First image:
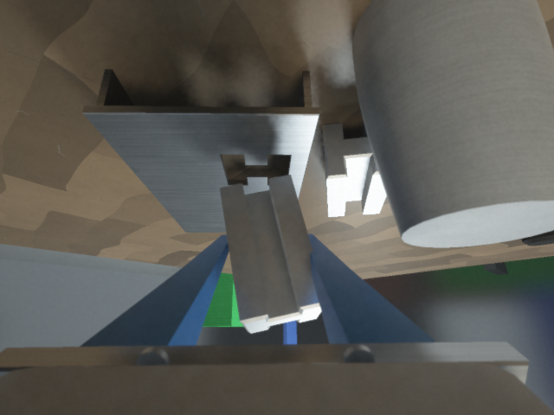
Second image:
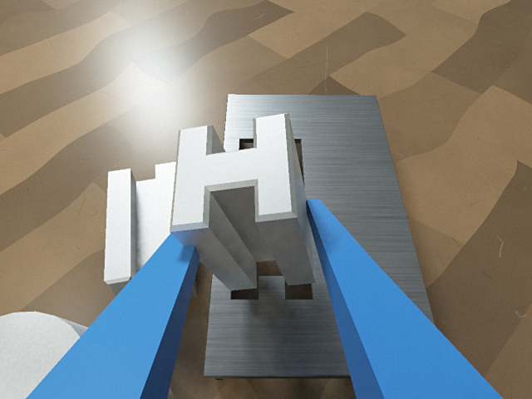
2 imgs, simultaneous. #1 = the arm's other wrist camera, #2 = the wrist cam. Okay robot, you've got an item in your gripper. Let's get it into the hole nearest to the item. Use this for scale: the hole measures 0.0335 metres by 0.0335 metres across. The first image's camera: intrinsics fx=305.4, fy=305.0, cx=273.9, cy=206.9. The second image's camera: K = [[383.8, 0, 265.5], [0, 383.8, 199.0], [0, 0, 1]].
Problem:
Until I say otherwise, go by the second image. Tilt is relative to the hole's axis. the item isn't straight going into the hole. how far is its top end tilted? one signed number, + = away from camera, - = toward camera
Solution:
-8°
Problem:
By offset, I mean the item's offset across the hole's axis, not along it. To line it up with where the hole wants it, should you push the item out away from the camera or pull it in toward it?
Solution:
Push out
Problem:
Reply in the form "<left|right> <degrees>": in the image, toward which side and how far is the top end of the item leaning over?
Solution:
left 11
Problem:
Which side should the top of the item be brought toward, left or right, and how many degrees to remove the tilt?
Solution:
Right, 11°
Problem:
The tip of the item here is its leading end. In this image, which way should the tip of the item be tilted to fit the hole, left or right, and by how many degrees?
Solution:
Left, 11 degrees
